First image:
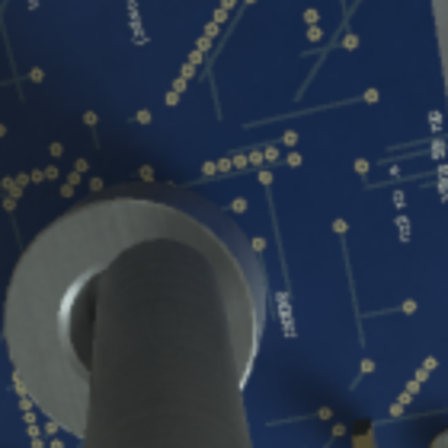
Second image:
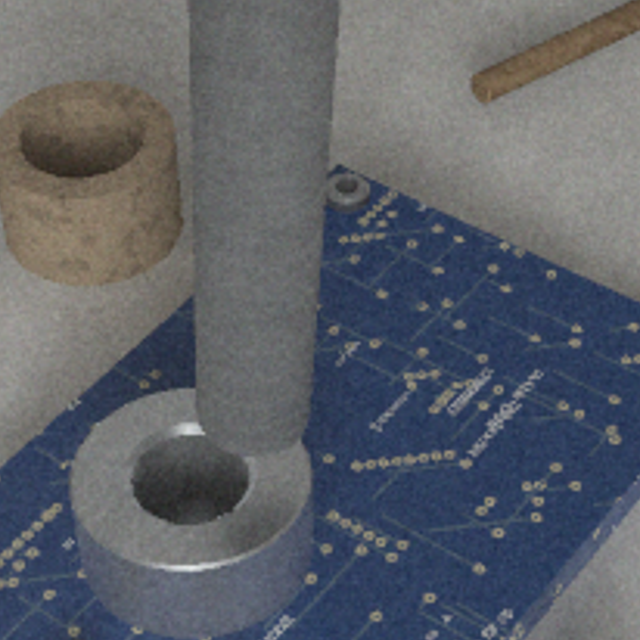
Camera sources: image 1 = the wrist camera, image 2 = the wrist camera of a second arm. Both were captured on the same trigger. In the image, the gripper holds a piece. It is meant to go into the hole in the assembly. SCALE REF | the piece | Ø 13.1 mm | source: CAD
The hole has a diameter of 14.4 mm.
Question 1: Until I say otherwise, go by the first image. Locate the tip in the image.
(160, 301)

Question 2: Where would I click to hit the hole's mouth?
(128, 329)

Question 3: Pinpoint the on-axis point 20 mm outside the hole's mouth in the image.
(95, 377)

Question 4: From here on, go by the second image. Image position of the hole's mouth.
(190, 473)

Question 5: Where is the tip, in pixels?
(253, 409)

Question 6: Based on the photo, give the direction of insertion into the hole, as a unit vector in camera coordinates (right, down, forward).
[0.03, 0.64, 0.76]

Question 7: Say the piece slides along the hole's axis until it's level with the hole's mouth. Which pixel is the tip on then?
(256, 473)

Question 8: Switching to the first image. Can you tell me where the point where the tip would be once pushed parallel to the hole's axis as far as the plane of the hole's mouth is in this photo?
(174, 278)

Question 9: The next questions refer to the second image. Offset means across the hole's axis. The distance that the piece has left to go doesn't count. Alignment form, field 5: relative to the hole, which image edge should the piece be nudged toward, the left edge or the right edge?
Left edge

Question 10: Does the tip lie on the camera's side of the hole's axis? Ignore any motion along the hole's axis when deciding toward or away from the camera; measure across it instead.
Yes

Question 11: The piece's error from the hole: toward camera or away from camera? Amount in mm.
Toward camera, 0.9 mm.

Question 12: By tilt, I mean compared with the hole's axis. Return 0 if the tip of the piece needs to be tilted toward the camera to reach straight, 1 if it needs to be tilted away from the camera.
0

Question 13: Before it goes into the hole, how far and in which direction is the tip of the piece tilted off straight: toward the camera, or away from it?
9° away from the camera

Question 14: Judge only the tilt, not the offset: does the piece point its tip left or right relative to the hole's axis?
Left
